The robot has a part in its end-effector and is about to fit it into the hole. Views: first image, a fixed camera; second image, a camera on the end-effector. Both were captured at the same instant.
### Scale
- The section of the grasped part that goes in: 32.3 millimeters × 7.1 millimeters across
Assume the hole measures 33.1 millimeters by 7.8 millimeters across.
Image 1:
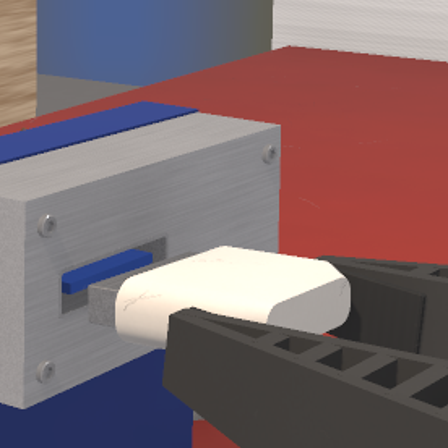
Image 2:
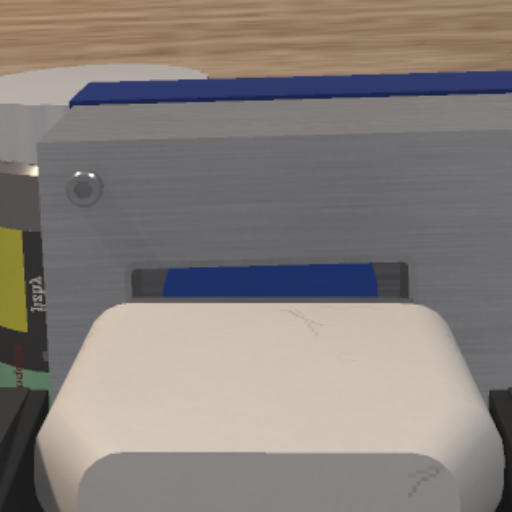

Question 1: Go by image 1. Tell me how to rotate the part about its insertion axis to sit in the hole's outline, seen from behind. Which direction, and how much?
Counterclockwise, 2 degrees
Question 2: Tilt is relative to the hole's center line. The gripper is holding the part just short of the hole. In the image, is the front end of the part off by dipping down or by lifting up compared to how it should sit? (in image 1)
down
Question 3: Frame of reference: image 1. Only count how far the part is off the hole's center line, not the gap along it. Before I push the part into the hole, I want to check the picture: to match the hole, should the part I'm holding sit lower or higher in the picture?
higher
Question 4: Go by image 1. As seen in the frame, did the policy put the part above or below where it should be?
Below
